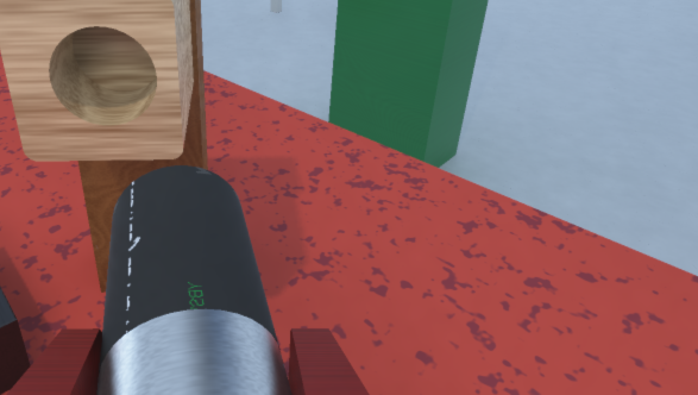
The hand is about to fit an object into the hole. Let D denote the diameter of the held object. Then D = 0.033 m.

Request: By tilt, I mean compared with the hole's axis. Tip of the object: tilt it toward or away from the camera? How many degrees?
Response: Toward, 3°
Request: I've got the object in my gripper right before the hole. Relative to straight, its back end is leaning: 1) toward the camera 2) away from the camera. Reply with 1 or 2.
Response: 1
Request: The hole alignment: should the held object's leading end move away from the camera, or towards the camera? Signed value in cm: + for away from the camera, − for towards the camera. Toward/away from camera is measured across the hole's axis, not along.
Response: -1.1
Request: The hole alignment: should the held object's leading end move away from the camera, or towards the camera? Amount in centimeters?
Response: Towards, 1.1 cm
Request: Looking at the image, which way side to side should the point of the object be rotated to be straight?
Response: Right
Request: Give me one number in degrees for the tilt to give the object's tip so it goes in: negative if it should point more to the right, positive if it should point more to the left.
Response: -8°
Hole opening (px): (103, 78)
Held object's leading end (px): (178, 219)
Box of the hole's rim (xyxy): [49, 26, 156, 125]
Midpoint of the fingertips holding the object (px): (196, 354)
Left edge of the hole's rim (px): (50, 61)
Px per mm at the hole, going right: 3.3
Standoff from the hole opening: 4.3 cm
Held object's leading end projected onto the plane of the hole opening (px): (189, 136)
